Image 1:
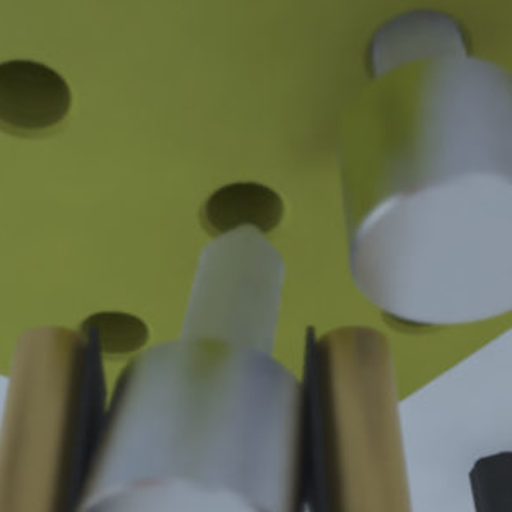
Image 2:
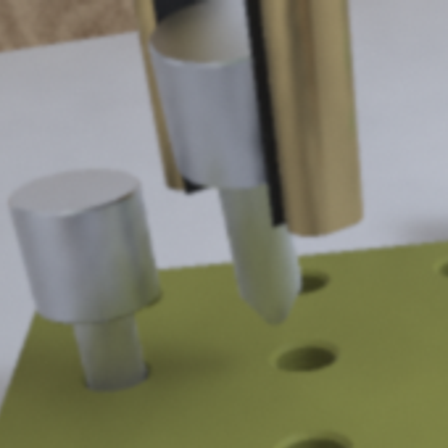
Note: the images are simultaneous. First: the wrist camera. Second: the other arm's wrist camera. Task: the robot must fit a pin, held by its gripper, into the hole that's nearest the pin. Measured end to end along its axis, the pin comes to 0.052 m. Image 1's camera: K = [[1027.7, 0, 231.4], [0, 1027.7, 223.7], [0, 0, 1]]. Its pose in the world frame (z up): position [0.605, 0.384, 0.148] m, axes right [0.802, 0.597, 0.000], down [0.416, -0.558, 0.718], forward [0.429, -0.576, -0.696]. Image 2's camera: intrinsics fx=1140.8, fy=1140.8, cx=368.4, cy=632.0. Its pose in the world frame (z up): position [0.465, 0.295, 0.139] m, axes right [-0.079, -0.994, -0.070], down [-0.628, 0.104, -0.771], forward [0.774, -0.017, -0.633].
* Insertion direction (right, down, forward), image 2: [0.07, 0.77, 0.63]
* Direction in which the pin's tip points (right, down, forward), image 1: [0.13, -0.60, 0.79]
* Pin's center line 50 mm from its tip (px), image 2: (225, 45)

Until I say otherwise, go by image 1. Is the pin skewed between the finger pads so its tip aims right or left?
Right
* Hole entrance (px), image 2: (304, 355)
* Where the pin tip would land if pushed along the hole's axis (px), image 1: (247, 188)

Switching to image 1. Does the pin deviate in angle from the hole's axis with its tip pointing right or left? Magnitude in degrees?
Right, 7°

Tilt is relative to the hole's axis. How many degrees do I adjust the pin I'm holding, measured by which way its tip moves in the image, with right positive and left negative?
-7°

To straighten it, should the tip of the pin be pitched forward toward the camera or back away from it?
The tip should be pitched forward toward the camera.
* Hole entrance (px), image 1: (245, 215)
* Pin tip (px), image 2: (275, 318)

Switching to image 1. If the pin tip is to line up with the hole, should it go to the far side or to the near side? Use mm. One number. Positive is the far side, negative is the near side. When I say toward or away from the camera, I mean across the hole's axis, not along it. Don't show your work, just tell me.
5.5

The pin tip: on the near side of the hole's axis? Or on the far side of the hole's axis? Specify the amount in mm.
Near side, 5.5 mm
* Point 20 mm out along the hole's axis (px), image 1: (246, 320)
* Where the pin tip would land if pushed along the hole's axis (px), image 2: (281, 364)
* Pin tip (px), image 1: (247, 235)

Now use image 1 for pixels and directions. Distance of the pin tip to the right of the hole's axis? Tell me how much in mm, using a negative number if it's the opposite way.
0.4
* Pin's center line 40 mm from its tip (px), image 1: (203, 460)
